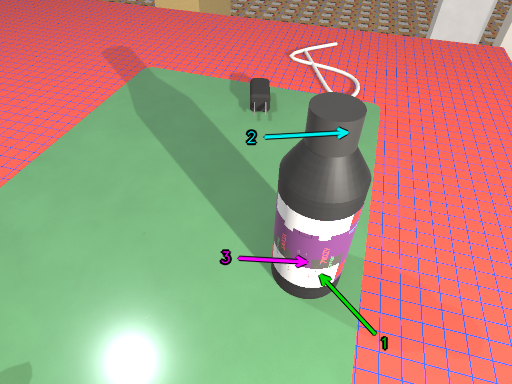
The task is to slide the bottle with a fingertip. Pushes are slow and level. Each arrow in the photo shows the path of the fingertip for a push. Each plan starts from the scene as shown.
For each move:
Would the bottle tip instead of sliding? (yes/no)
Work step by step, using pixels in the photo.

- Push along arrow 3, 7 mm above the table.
Center of mass: (315, 215)
Path: (239, 258) to (305, 262)
The push is 7 mm up, and the edge of the base is 26 mm past the center of mass.
Tipping takes table friction over about 3.7, and most tables have less.
Answer: no

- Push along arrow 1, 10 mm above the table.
Center of mass: (315, 215)
Path: (374, 333) to (321, 275)
The push is 10 mm up, and the edge of the base is 26 mm past the center of mass.
Tipping takes table friction over about 2.6, and most tables have less.
Answer: no
